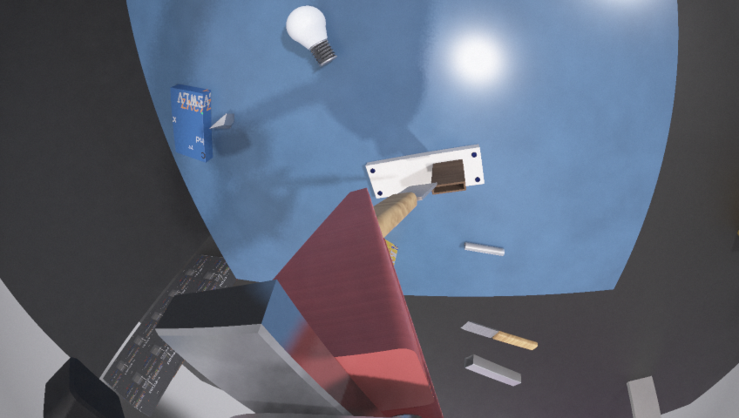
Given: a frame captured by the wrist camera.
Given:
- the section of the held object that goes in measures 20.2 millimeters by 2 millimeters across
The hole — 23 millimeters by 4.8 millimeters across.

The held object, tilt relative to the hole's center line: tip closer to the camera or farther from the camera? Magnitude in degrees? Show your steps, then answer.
Tip at (424, 184)
50 mm back along its center line: (405, 199)
If it were straight, that would be at (417, 227)
The difference has a component of 23.8 px closer to the camera
At about 1.43 px/mm, that's 23.8 / 1.43 = 16.6 mm
Its rear end leans asin(16.6 / 50) = 19° that way, so its tip points farther from the camera
Answer: 19° farther
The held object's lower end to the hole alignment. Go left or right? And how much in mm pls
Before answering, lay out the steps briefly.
Tip at (424, 184), hole at (448, 188)
Gap along the axis ≈ 6.2 mm
Pushed straight in, it lands at (424, 180)
Its miss has a component of 24.3 px left
Scale that way ≈ 1.34 px/mm
Offset = 24.3 / 1.34 = 18.1 mm
Answer: 18.1 mm right
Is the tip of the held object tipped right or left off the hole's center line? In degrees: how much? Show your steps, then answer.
Tip at (424, 184)
50 mm back along its center line: (405, 199)
If it were straight, that would be at (417, 227)
The difference has a component of 13.3 px left
At about 1.75 px/mm, that's 13.3 / 1.75 = 7.6 mm
Its rear end leans asin(7.6 / 50) = 9° that way, so its tip points right
Answer: 9° right
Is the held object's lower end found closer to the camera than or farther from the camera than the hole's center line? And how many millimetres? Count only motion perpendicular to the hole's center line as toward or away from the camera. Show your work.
Tip at (424, 184), hole at (448, 188)
Gap along the axis ≈ 6.2 mm
Pushed straight in, it lands at (424, 180)
Its miss has a component of 5.9 px closer to the camera
Scale that way ≈ 1.18 px/mm
Offset = 5.9 / 1.18 = 5.0 mm
Answer: 5.0 mm closer
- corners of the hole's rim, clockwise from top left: (432, 187), (463, 183), (464, 189), (434, 193)
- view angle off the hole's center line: 30°
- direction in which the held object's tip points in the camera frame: [0.38, -0.24, 0.89]
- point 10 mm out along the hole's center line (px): (448, 195)
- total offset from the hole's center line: 18.8 mm
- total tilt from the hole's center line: 21°
